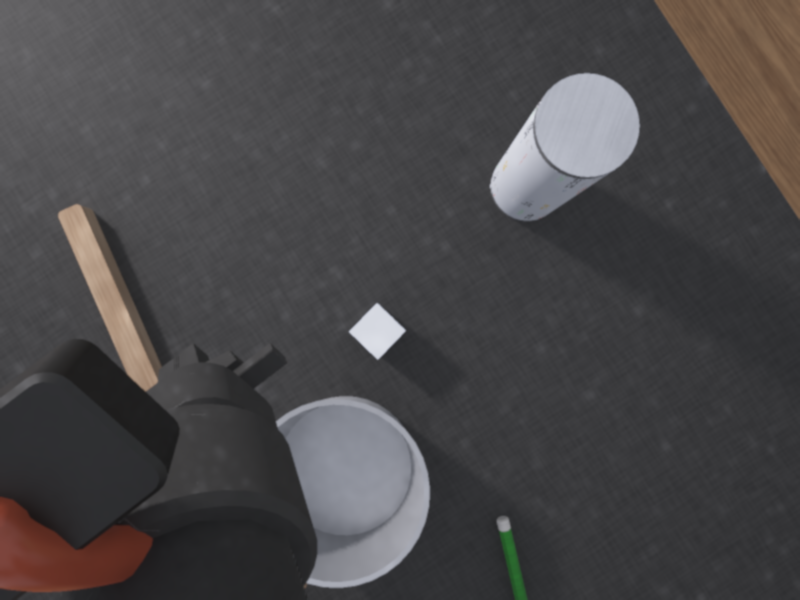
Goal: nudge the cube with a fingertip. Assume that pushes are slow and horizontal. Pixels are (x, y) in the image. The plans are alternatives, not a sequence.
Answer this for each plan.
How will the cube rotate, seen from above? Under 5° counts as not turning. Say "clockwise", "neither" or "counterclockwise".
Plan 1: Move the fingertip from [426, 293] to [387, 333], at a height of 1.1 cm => clockwise
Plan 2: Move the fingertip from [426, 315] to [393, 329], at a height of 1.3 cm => clockwise
